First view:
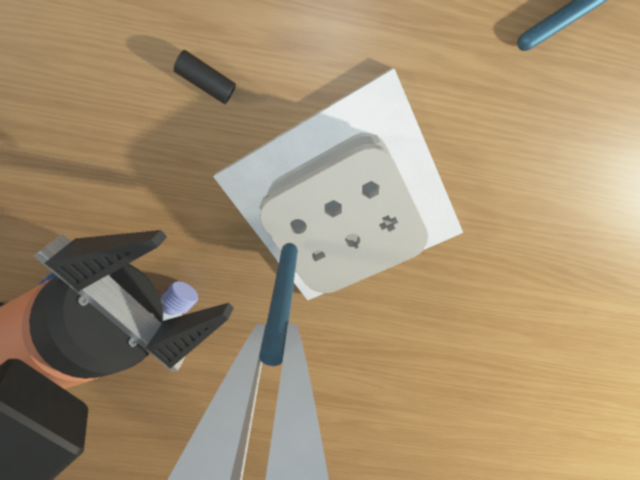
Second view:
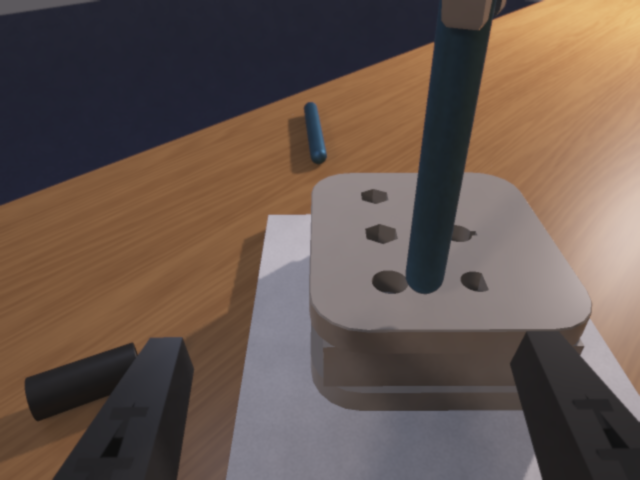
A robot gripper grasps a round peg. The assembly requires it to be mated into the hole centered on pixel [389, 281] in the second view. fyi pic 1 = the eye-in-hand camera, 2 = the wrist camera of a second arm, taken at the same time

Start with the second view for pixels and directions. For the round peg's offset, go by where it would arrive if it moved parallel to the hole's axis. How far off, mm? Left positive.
-7.9 mm
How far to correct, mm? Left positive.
7.9 mm
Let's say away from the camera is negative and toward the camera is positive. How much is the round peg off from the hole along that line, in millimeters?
+6.7 mm
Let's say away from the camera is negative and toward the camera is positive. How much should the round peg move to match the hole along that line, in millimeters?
-6.7 mm
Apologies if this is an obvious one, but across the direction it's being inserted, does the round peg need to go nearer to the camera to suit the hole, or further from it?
further
